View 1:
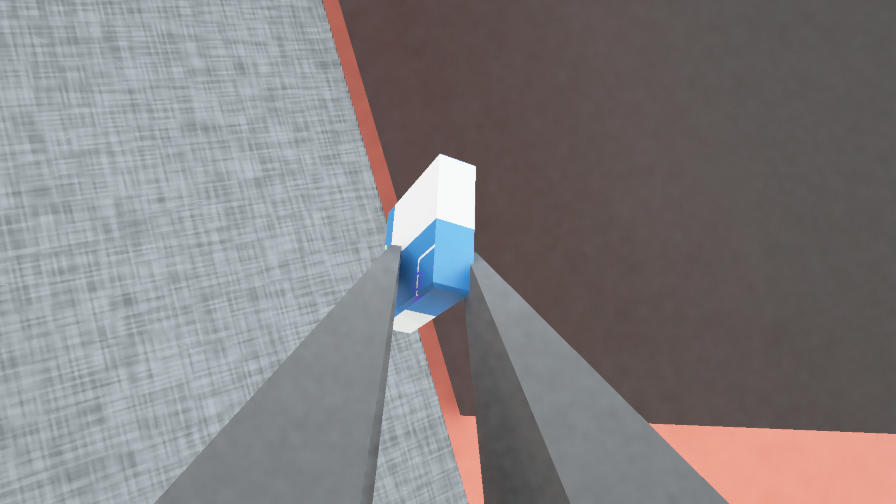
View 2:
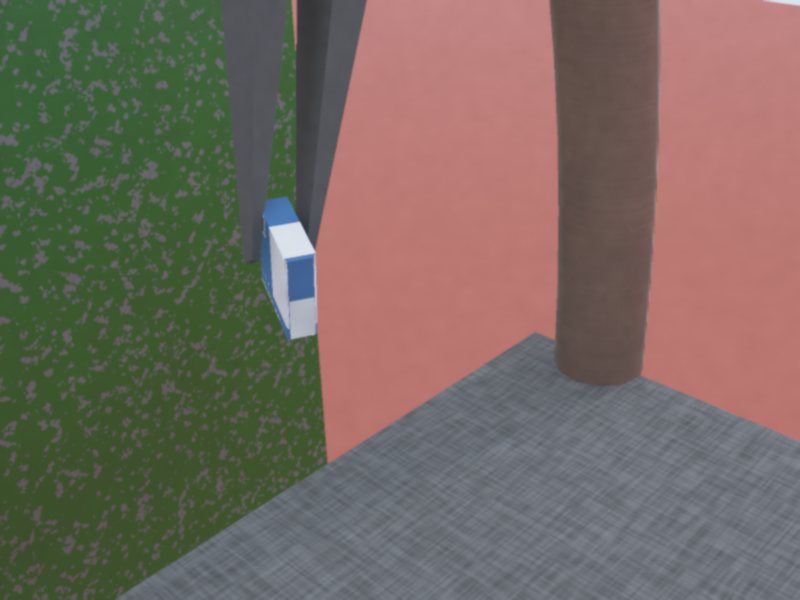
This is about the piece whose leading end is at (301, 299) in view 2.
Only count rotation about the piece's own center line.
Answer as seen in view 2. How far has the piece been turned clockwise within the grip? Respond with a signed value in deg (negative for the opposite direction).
-22

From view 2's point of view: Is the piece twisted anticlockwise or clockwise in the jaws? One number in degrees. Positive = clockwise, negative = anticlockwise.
-22

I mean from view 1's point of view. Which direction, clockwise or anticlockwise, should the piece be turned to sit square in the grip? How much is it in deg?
anticlockwise, 22°

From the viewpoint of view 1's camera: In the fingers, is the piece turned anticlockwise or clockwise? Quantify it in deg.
clockwise, 22°
